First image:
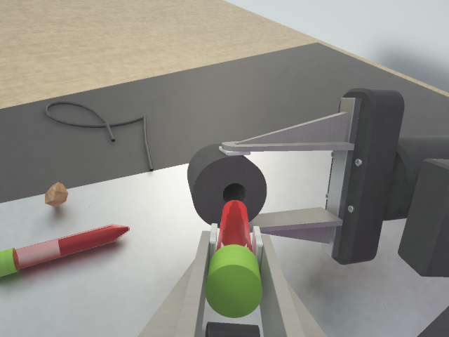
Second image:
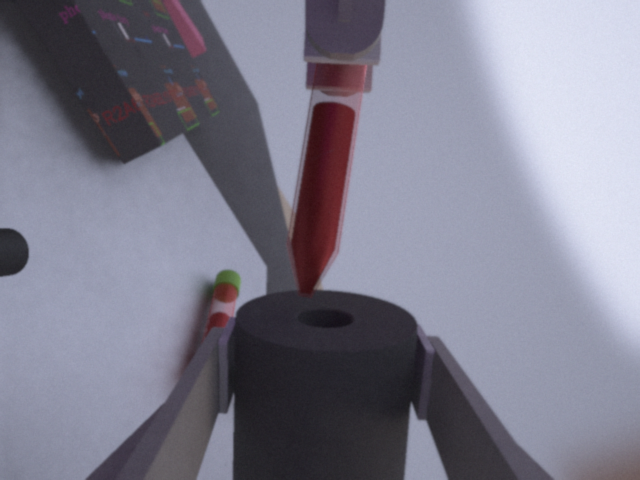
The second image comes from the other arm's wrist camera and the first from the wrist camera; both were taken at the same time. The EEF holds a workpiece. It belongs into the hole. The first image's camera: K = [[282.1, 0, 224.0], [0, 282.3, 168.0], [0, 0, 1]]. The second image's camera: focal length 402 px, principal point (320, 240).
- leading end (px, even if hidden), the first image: (234, 205)
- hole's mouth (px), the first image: (234, 194)
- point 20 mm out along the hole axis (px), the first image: (243, 207)
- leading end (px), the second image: (305, 296)
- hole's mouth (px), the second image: (324, 317)
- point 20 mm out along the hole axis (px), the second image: (328, 239)
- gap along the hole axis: 4.9 mm
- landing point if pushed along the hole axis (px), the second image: (304, 315)
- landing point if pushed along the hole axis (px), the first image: (233, 202)
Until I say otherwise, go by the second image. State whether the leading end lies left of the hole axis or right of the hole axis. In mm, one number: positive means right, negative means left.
-5.3
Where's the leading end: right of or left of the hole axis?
left
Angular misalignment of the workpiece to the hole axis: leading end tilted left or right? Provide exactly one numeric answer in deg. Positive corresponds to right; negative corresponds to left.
-6.1
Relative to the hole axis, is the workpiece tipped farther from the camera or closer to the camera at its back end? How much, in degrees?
farther, 14.0°
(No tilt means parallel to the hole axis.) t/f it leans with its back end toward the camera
false
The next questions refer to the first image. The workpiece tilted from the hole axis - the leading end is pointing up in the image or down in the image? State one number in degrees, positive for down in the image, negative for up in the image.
6.9
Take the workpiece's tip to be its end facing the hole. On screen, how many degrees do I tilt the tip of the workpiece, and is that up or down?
6.9°, up
